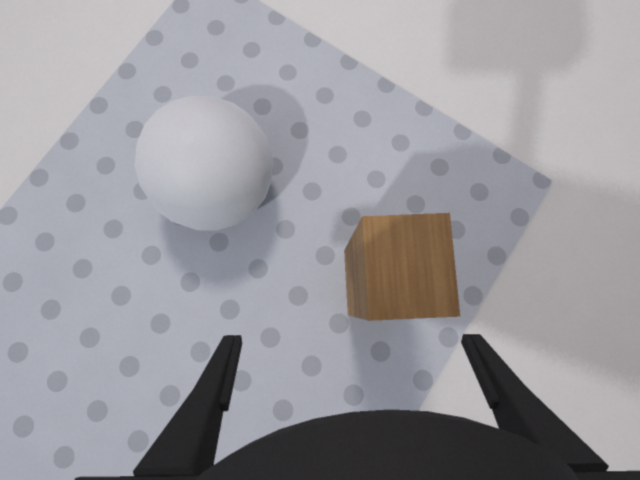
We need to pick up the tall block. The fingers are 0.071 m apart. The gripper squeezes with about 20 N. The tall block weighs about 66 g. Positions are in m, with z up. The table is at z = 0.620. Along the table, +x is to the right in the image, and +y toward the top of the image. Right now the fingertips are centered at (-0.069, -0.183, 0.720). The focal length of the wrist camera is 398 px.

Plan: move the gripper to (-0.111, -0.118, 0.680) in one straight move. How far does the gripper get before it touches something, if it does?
About 0.021 m
